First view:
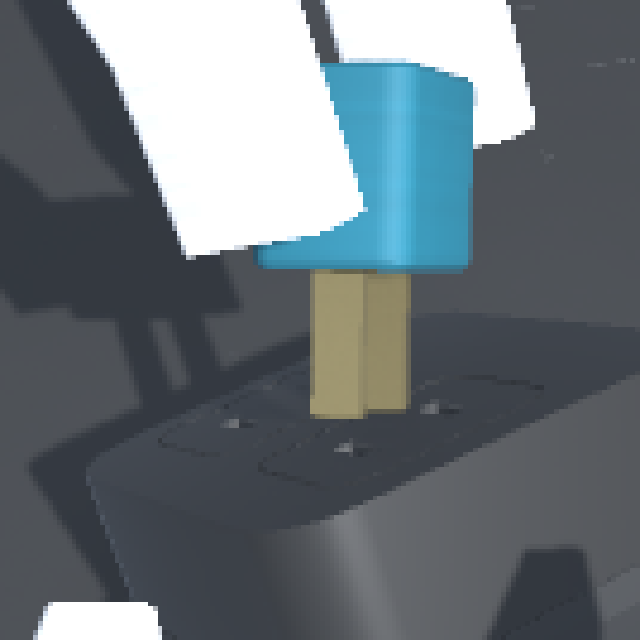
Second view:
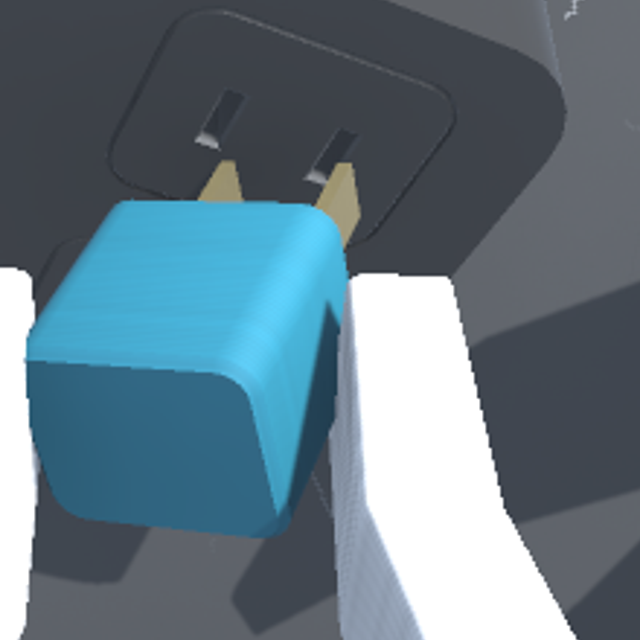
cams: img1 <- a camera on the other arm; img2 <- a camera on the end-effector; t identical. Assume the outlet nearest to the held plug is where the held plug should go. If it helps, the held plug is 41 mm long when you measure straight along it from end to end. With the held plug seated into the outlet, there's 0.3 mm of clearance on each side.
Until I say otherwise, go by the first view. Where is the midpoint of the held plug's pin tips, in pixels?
(360, 414)
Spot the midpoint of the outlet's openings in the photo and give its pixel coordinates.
(400, 427)
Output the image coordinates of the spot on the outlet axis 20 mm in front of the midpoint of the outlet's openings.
(351, 272)
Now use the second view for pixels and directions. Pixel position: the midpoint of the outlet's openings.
(278, 138)
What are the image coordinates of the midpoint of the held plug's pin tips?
(291, 186)
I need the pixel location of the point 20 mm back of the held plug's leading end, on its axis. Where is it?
(227, 301)
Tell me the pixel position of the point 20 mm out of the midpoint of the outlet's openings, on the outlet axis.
(283, 280)
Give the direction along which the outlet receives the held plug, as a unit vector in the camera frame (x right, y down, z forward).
[0.02, -0.79, 0.61]
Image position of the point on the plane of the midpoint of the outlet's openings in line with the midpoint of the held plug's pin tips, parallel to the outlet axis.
(290, 168)
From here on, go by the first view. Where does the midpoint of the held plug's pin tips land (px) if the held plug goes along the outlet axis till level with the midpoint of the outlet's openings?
(366, 434)
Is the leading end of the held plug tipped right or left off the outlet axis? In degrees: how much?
19° left
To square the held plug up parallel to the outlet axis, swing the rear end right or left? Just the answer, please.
Left
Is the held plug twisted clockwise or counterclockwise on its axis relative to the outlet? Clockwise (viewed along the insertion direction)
Counterclockwise
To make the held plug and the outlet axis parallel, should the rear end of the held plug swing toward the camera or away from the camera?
Toward
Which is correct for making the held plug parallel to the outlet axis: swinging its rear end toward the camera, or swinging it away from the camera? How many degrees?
10° toward
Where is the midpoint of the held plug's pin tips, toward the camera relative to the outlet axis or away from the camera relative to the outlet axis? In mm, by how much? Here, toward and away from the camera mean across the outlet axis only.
2 mm away
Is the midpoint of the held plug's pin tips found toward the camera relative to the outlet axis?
No
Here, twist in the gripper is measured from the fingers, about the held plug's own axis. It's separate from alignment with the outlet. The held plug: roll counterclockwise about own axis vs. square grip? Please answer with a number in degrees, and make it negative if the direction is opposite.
13
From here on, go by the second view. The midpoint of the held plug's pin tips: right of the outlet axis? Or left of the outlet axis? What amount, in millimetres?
1 mm right
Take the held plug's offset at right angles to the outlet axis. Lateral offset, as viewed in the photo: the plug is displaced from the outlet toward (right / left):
Right
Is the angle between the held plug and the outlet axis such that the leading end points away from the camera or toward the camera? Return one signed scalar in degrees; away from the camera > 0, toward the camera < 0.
10
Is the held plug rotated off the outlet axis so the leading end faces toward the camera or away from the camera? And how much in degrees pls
10° away
